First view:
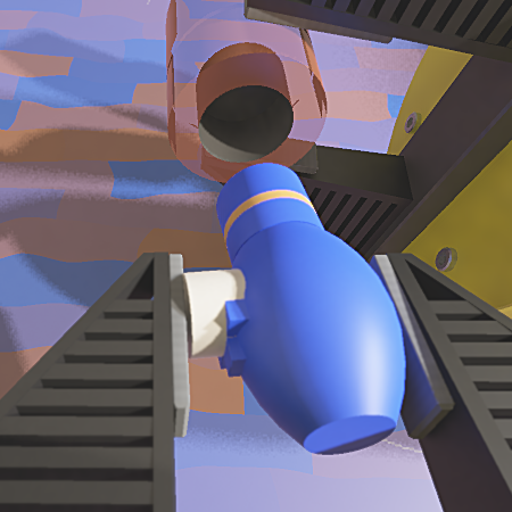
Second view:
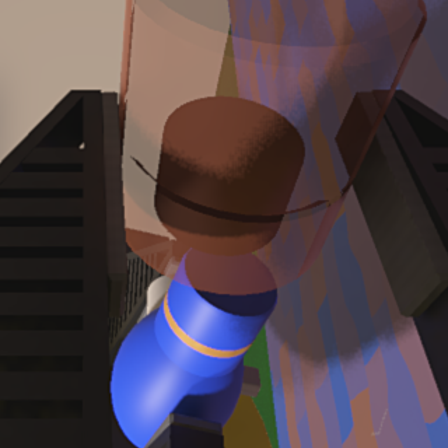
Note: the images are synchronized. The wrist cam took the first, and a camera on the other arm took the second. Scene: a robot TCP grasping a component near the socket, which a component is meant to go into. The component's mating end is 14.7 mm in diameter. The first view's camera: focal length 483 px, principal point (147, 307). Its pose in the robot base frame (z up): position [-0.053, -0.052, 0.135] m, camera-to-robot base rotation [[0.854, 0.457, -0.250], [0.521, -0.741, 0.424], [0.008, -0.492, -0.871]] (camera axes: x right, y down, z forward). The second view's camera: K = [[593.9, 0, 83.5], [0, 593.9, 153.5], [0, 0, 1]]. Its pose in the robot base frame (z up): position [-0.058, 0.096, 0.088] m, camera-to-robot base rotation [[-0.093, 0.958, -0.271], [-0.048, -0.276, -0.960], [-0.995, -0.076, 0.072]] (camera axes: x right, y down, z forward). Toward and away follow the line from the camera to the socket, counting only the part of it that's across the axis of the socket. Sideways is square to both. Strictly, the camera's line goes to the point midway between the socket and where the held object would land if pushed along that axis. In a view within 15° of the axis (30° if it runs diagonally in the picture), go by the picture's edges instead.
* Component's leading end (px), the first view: (257, 198)
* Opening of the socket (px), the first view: (245, 127)
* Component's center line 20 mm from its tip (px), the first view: (290, 283)
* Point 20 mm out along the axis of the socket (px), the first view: (257, 213)
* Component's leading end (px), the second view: (230, 276)
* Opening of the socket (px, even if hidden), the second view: (216, 205)
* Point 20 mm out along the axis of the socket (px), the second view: (195, 291)
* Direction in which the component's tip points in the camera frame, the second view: [0.20, -0.77, -0.61]
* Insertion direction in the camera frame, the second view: [0.01, -0.73, -0.68]
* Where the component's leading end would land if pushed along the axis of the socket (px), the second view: (249, 217)
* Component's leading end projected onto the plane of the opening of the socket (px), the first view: (250, 145)

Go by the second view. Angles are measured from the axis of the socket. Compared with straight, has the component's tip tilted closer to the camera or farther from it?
Farther from the camera.

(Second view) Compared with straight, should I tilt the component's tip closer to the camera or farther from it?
Closer to the camera.

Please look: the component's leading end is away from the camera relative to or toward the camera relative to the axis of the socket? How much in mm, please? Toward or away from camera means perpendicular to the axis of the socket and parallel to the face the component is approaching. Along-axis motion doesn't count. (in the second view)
1 mm toward

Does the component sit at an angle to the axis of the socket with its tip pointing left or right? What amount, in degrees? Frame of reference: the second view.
8 degrees right

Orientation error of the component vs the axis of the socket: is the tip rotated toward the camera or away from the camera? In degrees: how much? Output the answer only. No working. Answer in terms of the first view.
8 degrees away
